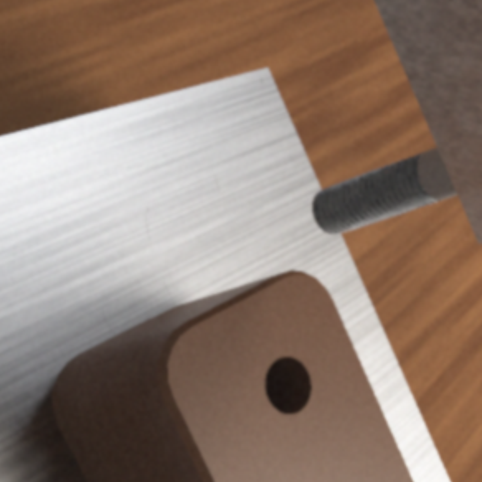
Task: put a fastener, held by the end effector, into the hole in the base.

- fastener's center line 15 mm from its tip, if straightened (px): (416, 181)
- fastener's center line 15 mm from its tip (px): (416, 181)
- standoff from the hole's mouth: 1.0 cm

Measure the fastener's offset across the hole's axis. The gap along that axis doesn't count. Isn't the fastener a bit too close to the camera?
No

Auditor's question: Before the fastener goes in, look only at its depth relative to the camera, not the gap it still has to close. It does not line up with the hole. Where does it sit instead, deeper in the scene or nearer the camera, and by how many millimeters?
Deeper in the scene, 5 mm

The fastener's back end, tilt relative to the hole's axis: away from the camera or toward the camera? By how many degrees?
0°
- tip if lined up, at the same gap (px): (344, 374)
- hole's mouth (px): (288, 385)
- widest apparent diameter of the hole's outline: 58 px
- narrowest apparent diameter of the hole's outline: 46 px
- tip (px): (329, 212)
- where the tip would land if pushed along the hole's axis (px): (275, 231)
